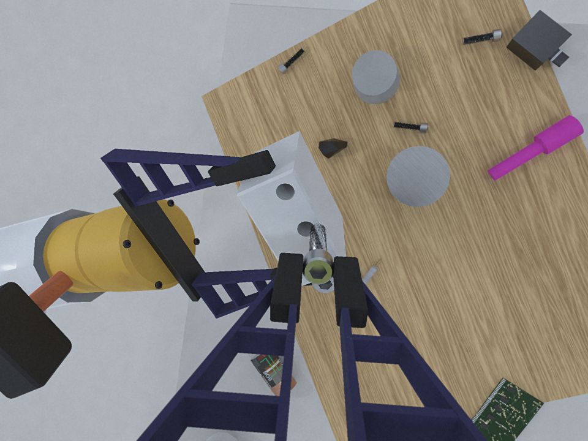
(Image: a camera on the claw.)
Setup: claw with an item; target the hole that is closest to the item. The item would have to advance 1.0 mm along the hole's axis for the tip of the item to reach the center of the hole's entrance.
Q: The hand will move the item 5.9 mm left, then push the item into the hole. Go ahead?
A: Not yet. Swing the item's tail end 6 deg farther from the camera, pivoting on its tip. Then make that move, and slide it straight in.
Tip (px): (318, 230)
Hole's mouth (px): (306, 229)
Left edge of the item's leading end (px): (310, 230)
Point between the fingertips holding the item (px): (318, 263)
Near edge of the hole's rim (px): (306, 221)
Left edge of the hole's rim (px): (297, 228)
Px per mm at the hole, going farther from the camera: 1.8
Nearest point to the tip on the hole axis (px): (305, 230)
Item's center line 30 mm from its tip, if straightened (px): (317, 267)
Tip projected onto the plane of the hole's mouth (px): (318, 229)
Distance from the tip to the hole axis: 5.9 mm
